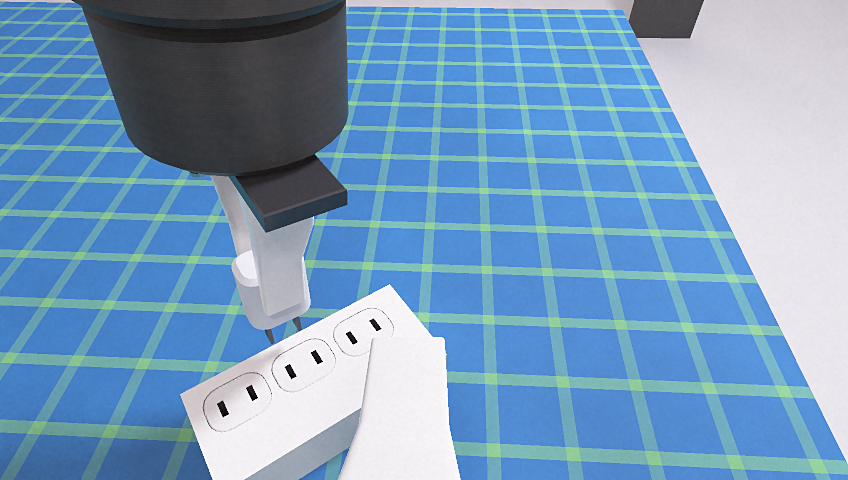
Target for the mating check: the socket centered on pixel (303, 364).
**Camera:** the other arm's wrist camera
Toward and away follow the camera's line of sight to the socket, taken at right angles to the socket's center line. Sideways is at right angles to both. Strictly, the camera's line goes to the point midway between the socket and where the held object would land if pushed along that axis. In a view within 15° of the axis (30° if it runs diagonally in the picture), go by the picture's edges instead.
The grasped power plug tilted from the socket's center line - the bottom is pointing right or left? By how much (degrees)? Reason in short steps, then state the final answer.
Bottom at [284, 332]
10 mm back along its center line: [280, 318]
If it were straight, that would be at [279, 319]
The difference has a component of 1.8 px right
At about 2.46 px/mm, that's 1.8 / 2.46 = 0.7 mm
Its upper end leans asin(0.7 / 10) = 4° that way, so its bottom points left
Final answer: left, 4 degrees

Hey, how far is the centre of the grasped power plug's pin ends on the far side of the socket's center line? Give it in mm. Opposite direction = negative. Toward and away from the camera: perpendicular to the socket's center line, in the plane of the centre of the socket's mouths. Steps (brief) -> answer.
Bottom at [284, 332], socket at [303, 364]
Gap along the axis ≈ 12.0 mm
Pushed straight in, it lands at [289, 347]
Its miss has a component of 21.0 px away from the camera
Scale that way ≈ 1.85 px/mm
Offset = 21.0 / 1.85 = 11.4 mm
Final answer: 11.4

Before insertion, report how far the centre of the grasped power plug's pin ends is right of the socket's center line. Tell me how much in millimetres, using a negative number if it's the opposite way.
-3.4

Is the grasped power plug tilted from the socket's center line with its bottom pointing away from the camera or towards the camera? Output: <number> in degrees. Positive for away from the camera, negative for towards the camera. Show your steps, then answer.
If it were straight, the grasped power plug would be seen about 37° from end-on
It's seen about 37° from end-on
Its upper end leans 37 - 37 = 0°
Final answer: 0

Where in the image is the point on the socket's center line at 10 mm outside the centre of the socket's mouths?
[299, 352]

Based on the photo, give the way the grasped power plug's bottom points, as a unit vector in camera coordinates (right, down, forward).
[-0.05, 0.72, 0.69]

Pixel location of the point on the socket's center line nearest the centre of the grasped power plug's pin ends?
[298, 349]

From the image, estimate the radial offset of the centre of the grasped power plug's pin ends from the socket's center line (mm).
11.8 mm
